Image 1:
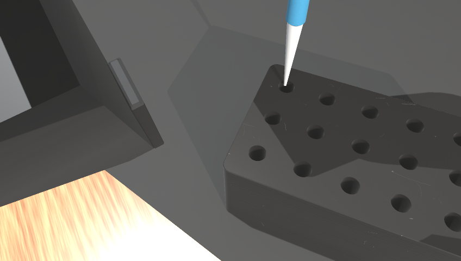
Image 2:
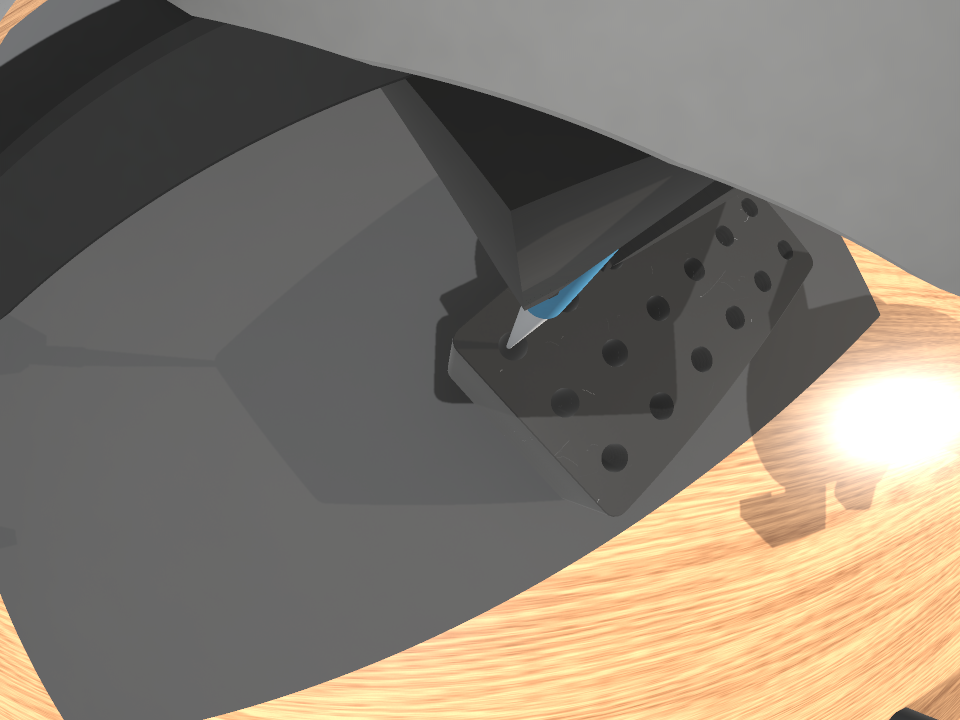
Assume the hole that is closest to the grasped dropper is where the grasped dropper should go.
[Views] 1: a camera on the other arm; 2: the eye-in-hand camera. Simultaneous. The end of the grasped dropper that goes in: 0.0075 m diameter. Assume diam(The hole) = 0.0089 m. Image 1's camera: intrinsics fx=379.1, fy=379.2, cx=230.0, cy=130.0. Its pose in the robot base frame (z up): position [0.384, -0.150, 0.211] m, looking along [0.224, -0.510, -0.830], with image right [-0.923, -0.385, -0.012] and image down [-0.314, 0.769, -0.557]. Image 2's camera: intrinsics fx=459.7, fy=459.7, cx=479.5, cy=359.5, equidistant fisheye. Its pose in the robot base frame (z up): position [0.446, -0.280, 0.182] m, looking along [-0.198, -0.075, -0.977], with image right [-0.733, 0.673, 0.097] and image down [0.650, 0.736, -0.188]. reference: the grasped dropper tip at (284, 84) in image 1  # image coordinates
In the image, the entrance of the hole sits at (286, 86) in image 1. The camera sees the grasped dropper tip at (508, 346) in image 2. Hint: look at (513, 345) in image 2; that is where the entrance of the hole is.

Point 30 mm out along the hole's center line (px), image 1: (293, 46)
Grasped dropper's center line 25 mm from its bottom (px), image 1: (290, 51)
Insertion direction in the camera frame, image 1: [0.01, 0.56, 0.83]
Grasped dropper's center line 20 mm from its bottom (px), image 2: (521, 329)
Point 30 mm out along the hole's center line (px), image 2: (534, 317)
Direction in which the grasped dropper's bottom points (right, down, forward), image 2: [-0.10, 0.19, 0.98]
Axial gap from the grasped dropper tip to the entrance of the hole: 0 mm
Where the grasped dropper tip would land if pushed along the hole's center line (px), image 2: (508, 346)
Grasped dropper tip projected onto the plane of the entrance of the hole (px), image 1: (284, 85)

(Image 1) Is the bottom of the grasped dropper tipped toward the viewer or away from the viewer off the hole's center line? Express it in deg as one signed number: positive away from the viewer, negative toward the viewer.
0

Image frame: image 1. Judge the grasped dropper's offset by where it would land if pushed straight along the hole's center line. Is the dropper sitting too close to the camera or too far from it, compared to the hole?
Too far

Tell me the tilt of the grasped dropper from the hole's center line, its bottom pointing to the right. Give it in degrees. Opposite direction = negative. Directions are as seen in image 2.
0
